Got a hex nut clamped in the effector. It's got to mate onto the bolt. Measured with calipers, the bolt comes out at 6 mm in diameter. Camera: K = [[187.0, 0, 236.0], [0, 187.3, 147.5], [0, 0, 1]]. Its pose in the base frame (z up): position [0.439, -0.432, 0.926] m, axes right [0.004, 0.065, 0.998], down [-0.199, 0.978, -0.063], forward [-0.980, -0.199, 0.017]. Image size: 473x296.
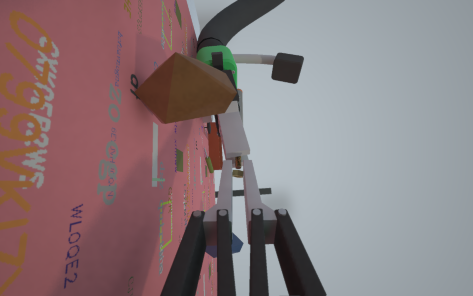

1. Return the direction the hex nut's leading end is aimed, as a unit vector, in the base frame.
[-0.15, -0.97, 0.21]

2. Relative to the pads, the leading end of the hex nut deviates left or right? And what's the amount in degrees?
Hard to tell from this view: somewhere between 9° left and 33° right. A closer look or another angle would help.

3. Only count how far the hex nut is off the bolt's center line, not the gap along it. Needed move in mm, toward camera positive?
-4 mm

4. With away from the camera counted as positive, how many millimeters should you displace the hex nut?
4 mm

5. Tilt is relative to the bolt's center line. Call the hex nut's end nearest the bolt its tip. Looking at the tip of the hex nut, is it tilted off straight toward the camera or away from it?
Toward

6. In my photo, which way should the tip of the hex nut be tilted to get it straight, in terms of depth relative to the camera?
Away from the camera

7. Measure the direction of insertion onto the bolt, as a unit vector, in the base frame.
[-0.44, -0.89, 0.07]

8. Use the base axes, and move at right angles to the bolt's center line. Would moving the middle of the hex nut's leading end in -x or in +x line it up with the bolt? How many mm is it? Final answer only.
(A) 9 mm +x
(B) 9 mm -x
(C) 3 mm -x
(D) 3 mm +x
C

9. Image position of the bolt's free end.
[238, 167]

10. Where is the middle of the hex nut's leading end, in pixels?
[238, 171]

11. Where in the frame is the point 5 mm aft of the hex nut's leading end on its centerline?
[237, 176]

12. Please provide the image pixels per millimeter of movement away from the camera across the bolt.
0.6

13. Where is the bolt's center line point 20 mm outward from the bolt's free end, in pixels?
[238, 187]

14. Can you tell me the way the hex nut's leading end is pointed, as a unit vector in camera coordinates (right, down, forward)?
[0.14, -0.93, 0.34]

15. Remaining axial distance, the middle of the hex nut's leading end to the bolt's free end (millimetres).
6 mm

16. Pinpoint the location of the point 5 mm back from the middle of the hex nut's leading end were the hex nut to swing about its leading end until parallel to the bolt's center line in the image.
[238, 175]

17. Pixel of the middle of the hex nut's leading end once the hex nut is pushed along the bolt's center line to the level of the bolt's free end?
[238, 165]
